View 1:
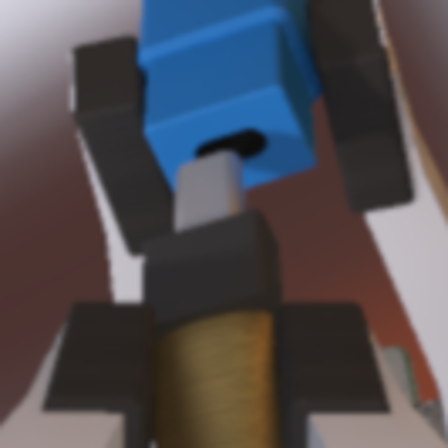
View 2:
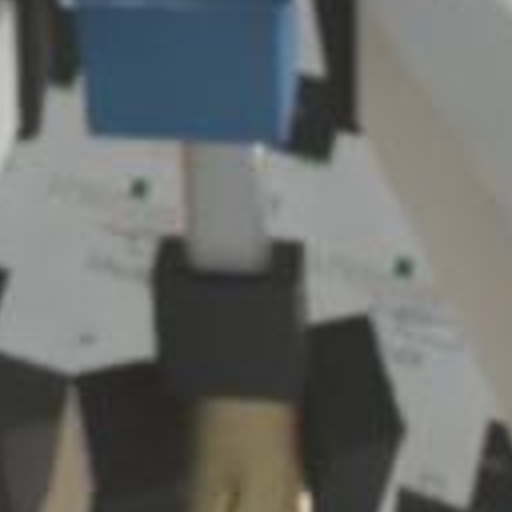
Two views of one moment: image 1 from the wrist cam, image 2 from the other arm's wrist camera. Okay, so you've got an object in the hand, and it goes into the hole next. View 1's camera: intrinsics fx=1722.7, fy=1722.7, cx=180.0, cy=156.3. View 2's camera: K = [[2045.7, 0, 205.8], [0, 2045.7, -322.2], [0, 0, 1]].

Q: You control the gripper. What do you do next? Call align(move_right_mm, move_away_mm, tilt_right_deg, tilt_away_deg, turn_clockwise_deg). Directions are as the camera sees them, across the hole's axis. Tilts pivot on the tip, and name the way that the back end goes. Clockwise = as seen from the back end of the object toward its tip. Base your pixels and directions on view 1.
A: align(2.8, 1.3, -1, -3, 0)
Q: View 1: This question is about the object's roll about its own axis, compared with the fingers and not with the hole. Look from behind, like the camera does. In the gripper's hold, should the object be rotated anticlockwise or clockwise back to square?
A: It should be rotated clockwise by 21.0 degrees.
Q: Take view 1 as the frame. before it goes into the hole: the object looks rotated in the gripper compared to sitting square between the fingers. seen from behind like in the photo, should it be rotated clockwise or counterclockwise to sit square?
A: clockwise
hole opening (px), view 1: (230, 149)
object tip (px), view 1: (208, 167)
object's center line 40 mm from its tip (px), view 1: (215, 407)
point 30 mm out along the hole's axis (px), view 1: (232, 303)
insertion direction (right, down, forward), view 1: [0.02, -0.59, 0.81]
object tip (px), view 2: (222, 134)
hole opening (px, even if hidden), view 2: (194, 100)
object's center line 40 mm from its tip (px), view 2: (236, 459)
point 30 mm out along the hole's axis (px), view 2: (209, 341)
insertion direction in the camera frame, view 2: [-0.05, -0.91, -0.42]
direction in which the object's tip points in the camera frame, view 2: [-0.04, -0.93, -0.36]
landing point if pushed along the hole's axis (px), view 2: (220, 87)
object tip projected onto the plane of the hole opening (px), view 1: (208, 141)
